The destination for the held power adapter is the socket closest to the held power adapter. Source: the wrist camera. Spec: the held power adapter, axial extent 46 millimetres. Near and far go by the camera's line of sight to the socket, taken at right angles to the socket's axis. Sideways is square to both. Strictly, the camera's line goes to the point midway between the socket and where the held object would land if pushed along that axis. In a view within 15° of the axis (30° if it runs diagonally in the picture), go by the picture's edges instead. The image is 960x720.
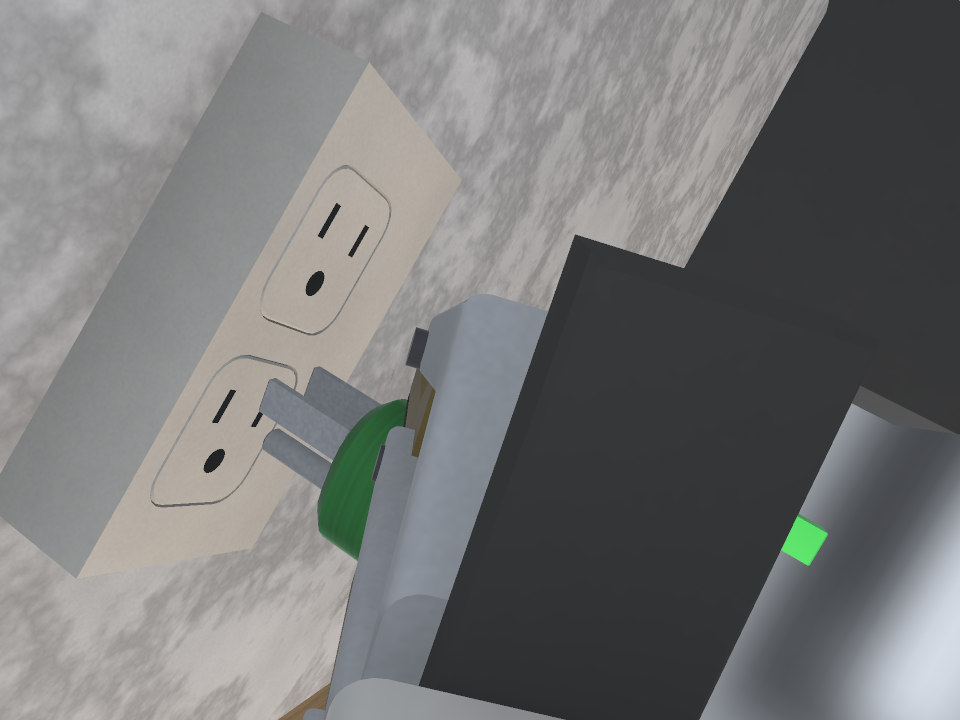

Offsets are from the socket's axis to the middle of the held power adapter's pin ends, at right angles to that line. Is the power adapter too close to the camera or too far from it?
Too close
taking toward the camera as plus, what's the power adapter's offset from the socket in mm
+4.0 mm
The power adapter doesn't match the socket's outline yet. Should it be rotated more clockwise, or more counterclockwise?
It should be rotated more clockwise.
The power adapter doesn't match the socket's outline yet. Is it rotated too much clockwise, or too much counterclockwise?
It's rotated too much counterclockwise.
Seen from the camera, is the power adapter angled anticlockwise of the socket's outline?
Yes
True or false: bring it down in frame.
True
